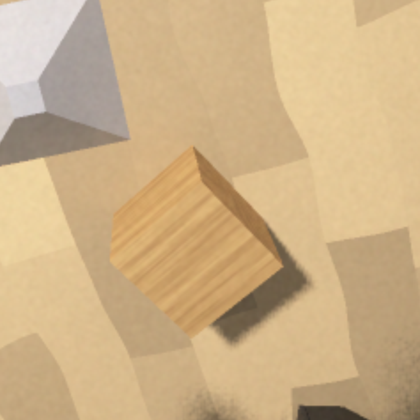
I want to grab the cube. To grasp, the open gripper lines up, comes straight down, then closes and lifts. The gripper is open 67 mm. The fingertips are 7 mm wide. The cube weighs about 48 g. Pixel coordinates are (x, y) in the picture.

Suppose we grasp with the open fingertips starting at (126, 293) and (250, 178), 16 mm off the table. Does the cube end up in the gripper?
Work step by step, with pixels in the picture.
Way in: clear.
The fingers overlap it by 27 mm from their tips.
Width at the pads: 43 mm
Once gripped, the pads press on it head-on.
Weight: about 48 g
Center of mass: (192, 238), 0 mm horizontally from the middle of where it's gripped
The pads can hold that.
Answer: Yes
